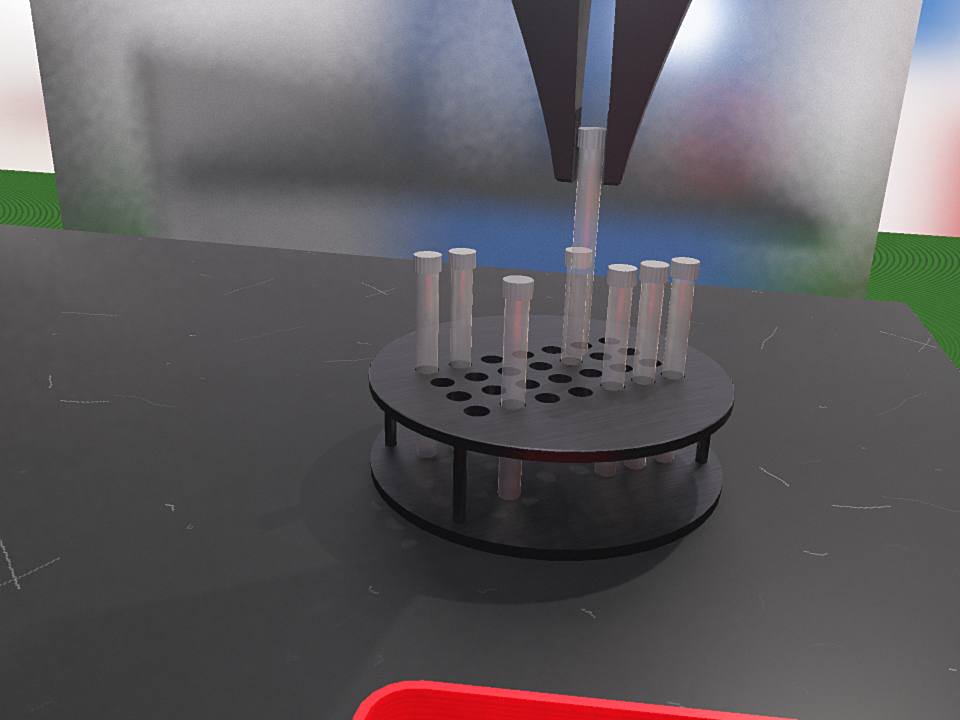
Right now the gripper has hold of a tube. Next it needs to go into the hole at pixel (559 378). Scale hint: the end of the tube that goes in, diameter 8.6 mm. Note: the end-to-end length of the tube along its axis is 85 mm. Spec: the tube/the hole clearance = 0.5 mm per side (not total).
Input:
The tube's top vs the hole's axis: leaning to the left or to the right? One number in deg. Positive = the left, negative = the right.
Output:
0
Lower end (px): (576, 352)
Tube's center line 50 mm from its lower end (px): (585, 226)
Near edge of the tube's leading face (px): (576, 356)
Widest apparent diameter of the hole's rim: 24 px
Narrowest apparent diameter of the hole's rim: 9 px
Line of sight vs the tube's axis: 69°
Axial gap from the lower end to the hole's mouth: 11.2 mm
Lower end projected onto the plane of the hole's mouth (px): (574, 379)
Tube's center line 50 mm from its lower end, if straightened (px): (585, 225)
